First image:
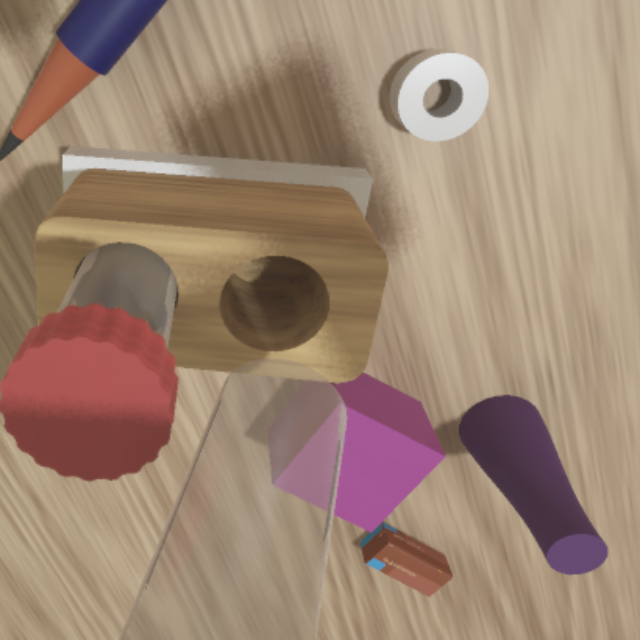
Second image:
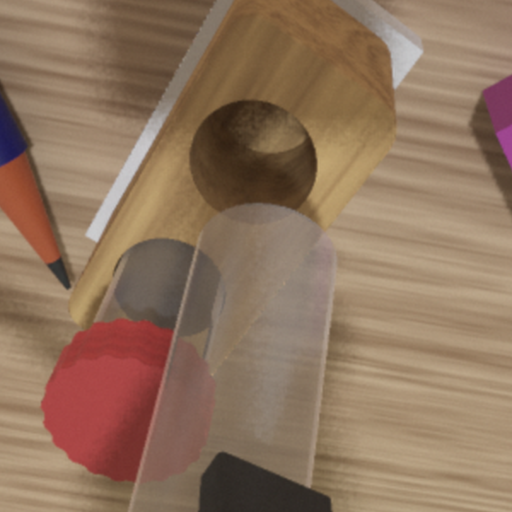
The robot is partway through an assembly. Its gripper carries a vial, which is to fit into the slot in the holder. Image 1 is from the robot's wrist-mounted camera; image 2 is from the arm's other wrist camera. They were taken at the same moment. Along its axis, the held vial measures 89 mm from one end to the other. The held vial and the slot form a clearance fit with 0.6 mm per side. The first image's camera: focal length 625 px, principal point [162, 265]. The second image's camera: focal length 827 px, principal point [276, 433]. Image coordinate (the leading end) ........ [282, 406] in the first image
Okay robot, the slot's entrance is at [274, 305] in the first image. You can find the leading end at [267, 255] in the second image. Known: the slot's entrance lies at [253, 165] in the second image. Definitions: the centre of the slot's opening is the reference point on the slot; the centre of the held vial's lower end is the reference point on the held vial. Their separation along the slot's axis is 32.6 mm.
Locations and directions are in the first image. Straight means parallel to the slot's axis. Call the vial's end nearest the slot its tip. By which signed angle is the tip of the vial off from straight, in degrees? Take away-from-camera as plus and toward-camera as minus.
-2°
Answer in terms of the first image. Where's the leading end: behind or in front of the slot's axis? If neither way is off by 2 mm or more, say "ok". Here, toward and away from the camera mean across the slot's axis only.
Behind
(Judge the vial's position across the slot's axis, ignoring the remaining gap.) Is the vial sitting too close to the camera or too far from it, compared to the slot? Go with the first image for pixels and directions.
Too far
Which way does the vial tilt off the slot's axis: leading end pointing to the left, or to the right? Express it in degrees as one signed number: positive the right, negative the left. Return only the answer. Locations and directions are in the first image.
15
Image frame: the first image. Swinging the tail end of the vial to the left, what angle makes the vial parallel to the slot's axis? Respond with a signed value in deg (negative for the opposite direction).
-15
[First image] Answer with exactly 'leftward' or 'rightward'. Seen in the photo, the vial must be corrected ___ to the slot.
rightward
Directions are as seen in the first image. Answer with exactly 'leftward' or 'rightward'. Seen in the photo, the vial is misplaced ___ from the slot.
leftward
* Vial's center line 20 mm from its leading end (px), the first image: [263, 477]
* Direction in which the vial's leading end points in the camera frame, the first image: [0.34, -0.47, 0.82]
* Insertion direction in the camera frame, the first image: [0.09, -0.41, 0.91]
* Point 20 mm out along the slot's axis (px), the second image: [243, 207]
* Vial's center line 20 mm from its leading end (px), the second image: [252, 337]
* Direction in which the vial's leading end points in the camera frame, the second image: [0.13, -0.82, 0.55]
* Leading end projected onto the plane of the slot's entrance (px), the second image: [280, 180]
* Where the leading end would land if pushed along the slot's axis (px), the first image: [272, 328]
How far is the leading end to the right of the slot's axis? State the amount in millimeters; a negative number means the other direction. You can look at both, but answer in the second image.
6
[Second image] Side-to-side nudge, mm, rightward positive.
-6 mm
